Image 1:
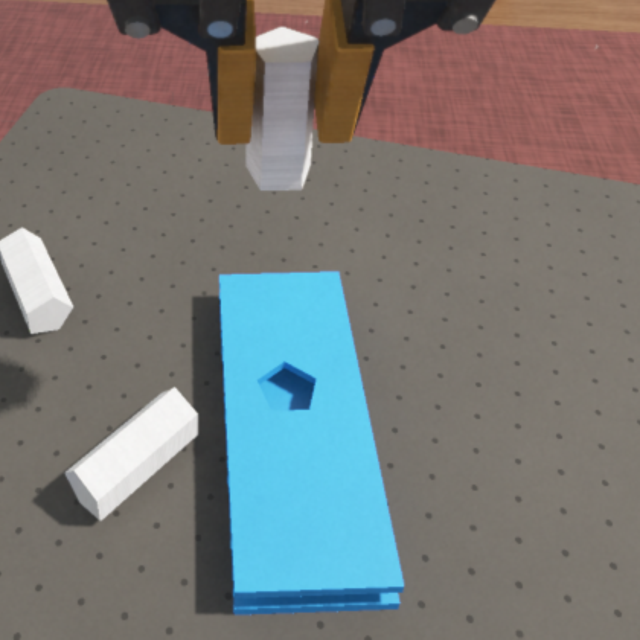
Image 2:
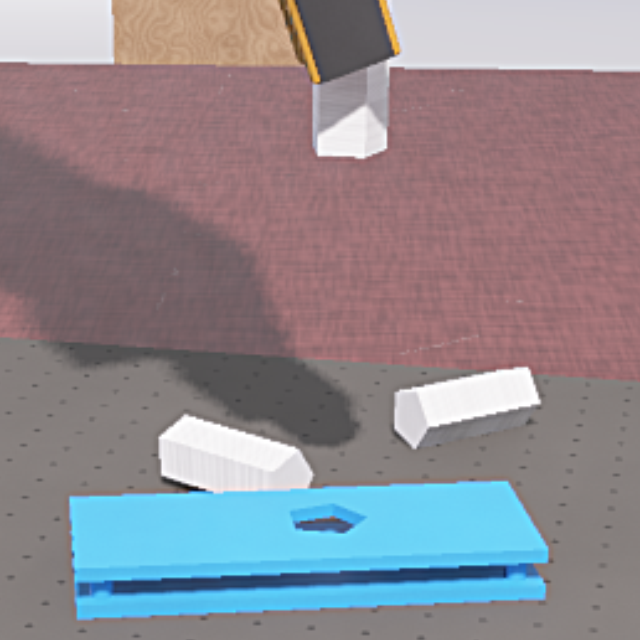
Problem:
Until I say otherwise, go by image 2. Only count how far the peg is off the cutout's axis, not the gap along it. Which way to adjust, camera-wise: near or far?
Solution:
Near.

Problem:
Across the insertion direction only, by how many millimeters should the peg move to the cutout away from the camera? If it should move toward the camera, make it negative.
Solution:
-6 mm

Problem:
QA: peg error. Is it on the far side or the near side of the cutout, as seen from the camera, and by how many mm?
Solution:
Far side, 6 mm

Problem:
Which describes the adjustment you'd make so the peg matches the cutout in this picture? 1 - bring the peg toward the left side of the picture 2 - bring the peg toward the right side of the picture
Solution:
1
